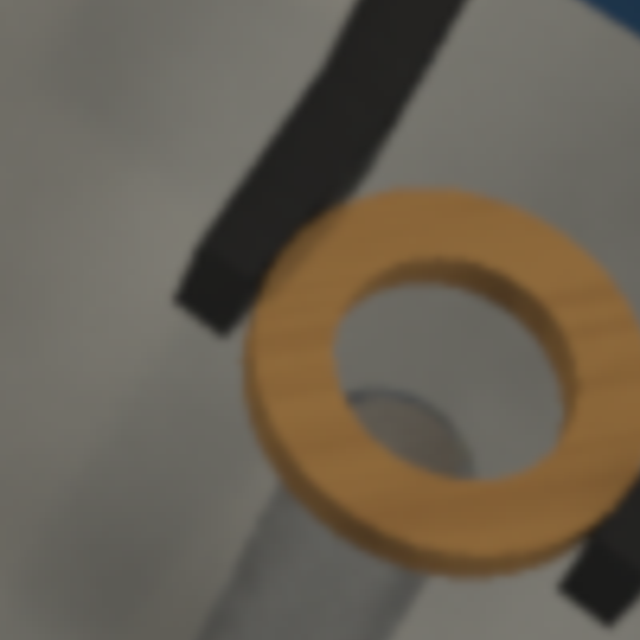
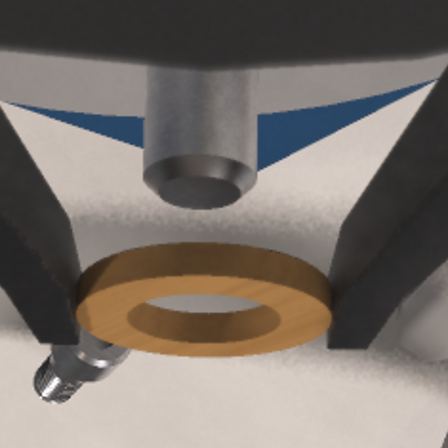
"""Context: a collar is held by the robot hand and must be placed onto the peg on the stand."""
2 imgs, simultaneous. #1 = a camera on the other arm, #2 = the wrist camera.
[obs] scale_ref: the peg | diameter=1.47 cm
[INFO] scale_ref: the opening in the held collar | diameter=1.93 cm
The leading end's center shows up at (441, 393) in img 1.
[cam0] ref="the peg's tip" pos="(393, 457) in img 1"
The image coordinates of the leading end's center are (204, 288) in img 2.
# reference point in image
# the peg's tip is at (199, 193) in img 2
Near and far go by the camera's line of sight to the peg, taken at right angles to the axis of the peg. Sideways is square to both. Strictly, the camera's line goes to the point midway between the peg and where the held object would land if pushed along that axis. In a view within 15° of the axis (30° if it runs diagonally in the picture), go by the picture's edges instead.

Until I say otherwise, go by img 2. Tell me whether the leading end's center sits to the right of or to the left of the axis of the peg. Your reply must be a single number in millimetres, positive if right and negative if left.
0.9

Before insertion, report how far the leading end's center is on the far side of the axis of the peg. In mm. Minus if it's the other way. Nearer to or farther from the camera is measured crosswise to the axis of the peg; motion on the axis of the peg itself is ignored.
0.5
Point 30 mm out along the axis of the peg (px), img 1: (498, 271)
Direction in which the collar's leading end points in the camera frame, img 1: [-0.21, 0.52, 0.83]
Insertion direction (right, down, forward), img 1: [-0.21, 0.52, 0.83]
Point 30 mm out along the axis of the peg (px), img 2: (195, 420)
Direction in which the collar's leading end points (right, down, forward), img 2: [0.01, -0.96, 0.29]
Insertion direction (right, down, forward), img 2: [0.01, -0.96, 0.29]
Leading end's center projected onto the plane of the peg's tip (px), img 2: (206, 195)
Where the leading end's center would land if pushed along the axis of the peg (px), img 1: (399, 468)
